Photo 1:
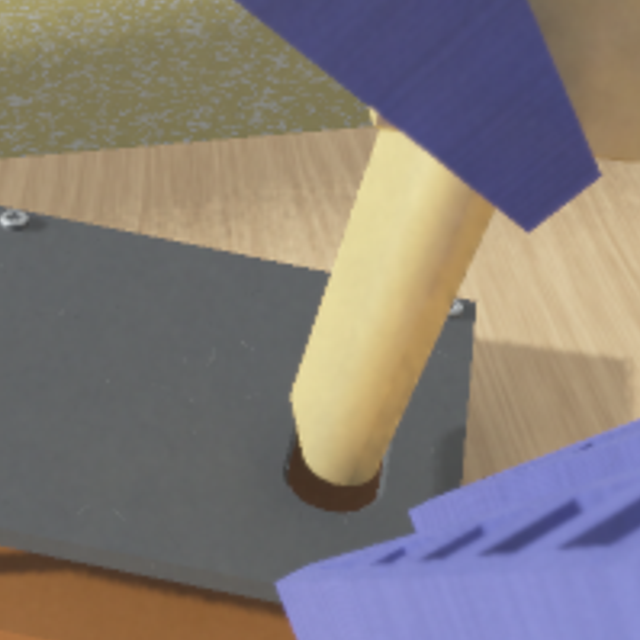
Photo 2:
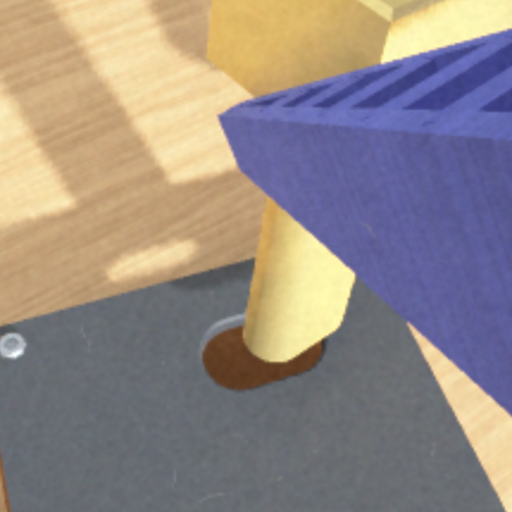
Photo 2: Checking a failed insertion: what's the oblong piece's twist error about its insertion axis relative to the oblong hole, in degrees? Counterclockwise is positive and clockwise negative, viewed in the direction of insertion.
19°
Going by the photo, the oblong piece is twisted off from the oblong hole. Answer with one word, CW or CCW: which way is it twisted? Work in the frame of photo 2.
CCW
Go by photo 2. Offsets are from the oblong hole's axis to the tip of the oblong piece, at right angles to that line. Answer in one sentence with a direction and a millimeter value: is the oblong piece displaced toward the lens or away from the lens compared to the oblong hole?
It is displaced 1 mm away from the lens.
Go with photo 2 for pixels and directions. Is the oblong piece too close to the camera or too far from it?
Too far
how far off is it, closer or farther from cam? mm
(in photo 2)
farther, 1 mm
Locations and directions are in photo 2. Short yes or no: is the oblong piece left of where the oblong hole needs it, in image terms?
No
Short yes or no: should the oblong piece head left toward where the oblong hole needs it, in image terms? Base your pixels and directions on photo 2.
Yes
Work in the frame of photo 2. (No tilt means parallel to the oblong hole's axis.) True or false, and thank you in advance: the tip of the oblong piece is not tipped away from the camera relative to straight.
True
